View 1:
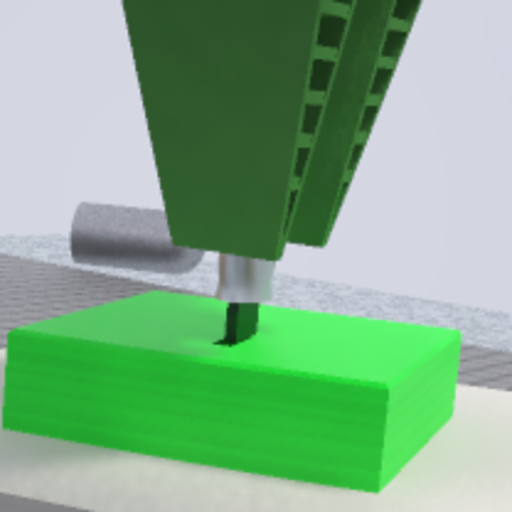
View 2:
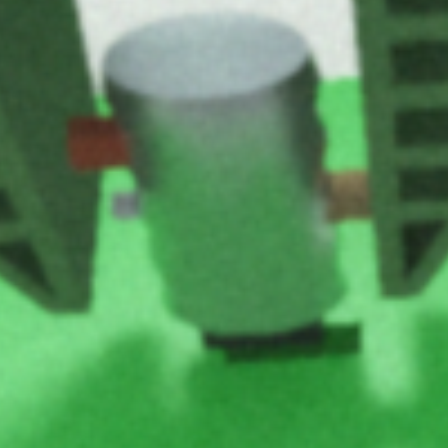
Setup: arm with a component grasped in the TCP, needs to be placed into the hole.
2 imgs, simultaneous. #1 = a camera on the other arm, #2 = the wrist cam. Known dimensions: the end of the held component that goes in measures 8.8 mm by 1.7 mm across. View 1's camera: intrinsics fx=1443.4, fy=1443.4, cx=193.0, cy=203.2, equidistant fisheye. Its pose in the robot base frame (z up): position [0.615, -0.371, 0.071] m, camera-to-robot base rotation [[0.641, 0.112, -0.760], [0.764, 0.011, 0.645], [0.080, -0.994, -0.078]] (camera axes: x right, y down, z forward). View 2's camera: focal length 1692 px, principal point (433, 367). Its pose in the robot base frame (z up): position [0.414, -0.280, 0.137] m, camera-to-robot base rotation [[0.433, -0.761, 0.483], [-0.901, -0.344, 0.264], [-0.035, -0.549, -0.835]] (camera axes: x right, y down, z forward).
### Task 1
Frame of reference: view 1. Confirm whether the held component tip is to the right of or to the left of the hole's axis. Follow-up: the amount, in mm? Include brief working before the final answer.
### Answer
Lower end at (240, 337), hole at (232, 340)
Gap along the axis ≈ 0.2 mm
Pushed straight in, it lands at (240, 338)
Its miss has a component of 7.8 px right
Scale that way ≈ 7.21 px/mm
Offset = 7.8 / 7.21 = 1.1 mm
=> 1.1 mm right
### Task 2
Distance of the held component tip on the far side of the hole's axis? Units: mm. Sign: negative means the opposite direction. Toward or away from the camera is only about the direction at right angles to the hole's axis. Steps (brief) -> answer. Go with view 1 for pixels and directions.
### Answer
View 1: lower end at (240, 337), hole at (232, 340)
View 2: lower end at (264, 337), hole at (293, 342)
Let g be the gap along the axis, d the offset away from view 1's camera, and s the offset to the right in view 1
s ≈ 1.1 mm
In view 1 it looks 0.4 mm out along the axis: 0.99 g + 0.17 d = 0.4
In view 2 it looks -1.9 mm across the axis (right is positive): -0.98 d - 0.18 s = -1.9
Solving: g = 0.1 mm, d = 1.7 mm
=> 1.7
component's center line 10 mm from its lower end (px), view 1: (246, 266)
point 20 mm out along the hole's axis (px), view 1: (244, 196)
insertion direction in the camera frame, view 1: [-0.08, 0.99, 0.08]
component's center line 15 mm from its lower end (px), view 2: (237, 205)
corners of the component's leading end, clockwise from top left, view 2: (207, 332), (322, 325), (323, 343), (206, 350)
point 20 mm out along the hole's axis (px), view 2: (259, 159)
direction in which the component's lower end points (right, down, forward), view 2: [0.03, 0.55, 0.83]
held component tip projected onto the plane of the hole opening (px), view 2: (265, 339)
